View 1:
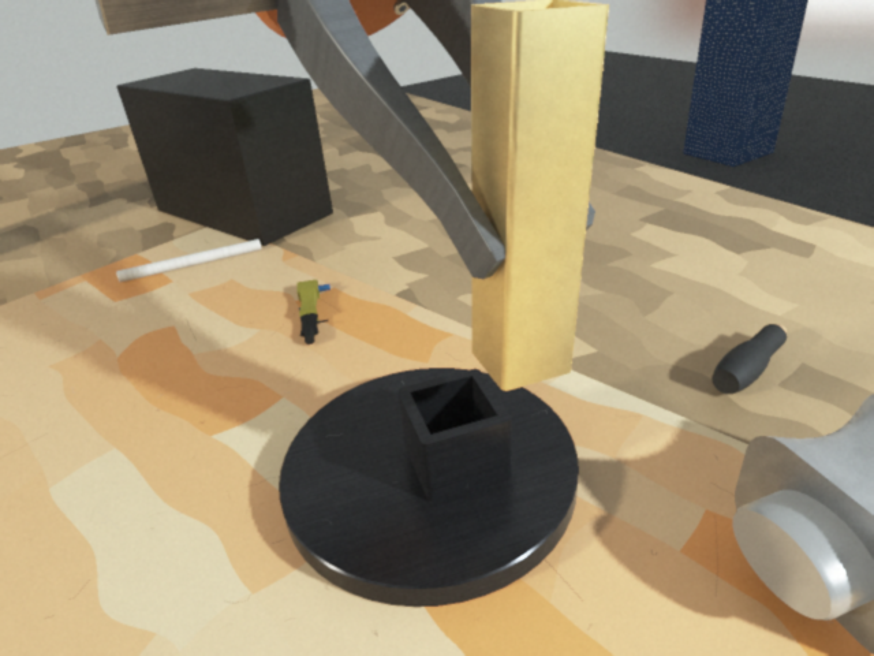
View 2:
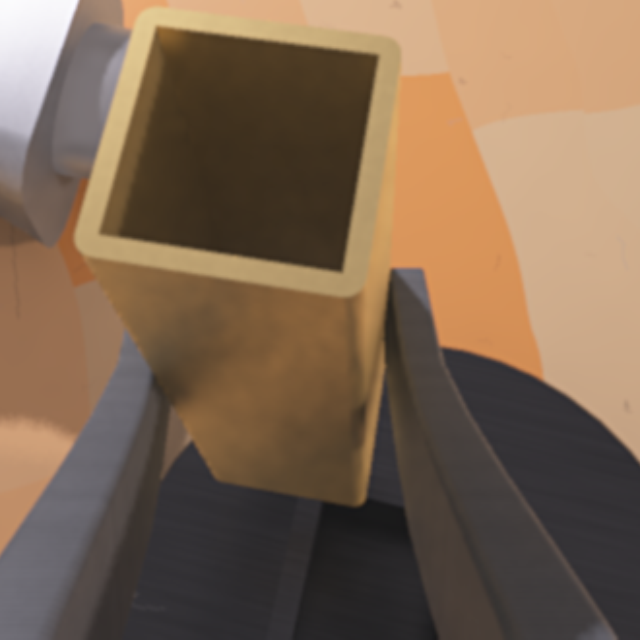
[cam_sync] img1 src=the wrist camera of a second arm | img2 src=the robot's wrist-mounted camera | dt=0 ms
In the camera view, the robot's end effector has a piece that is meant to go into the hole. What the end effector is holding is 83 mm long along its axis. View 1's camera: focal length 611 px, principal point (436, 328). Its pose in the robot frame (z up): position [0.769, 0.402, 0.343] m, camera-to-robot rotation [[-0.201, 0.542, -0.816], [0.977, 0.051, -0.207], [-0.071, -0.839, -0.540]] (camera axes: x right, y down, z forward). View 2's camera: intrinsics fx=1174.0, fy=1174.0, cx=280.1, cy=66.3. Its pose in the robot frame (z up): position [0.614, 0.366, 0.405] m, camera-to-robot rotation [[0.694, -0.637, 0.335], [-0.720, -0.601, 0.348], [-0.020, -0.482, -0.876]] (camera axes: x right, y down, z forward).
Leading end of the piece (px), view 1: (519, 360)
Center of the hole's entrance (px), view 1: (452, 403)
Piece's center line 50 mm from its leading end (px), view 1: (529, 175)
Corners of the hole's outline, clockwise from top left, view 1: (409, 392), (472, 375), (498, 415), (430, 434)
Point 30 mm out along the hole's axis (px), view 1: (446, 317)
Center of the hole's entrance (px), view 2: (379, 579)
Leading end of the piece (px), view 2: (300, 415)
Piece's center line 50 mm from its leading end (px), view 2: (275, 293)
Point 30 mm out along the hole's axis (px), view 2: (393, 553)
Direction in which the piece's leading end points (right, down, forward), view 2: [0.06, 0.49, 0.87]
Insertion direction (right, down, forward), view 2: [0.02, 0.48, 0.88]
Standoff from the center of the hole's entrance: 21.1 mm
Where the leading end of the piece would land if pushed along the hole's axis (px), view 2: (301, 447)
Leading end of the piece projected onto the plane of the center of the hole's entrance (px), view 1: (519, 421)
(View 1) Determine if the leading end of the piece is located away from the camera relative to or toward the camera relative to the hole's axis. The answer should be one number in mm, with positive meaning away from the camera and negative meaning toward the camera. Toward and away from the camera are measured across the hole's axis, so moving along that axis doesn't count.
-8.6
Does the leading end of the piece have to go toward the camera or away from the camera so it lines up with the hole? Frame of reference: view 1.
Away
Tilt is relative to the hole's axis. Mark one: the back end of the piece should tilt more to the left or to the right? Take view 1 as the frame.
left
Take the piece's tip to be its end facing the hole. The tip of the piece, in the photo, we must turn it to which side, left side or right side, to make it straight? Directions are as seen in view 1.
right
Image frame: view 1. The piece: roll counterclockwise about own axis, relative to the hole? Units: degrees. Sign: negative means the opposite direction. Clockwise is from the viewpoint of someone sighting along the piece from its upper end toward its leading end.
3
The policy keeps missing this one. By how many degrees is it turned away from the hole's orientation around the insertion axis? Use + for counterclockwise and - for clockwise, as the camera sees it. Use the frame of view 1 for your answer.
3°
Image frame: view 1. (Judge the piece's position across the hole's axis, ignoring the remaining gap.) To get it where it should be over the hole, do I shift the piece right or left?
left
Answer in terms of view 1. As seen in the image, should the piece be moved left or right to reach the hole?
Left
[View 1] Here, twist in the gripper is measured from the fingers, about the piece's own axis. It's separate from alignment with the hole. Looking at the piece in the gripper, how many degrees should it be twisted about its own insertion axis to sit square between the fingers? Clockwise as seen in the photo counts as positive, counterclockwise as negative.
-11°
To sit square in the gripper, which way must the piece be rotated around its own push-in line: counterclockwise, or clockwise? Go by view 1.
It must be rotated counterclockwise, by 11 degrees.
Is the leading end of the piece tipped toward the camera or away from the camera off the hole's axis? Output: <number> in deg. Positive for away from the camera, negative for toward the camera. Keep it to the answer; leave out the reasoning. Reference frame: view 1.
-1
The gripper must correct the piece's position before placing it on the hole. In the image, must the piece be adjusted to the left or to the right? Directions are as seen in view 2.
To the right
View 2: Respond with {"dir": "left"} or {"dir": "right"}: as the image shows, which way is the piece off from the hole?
{"dir": "left"}
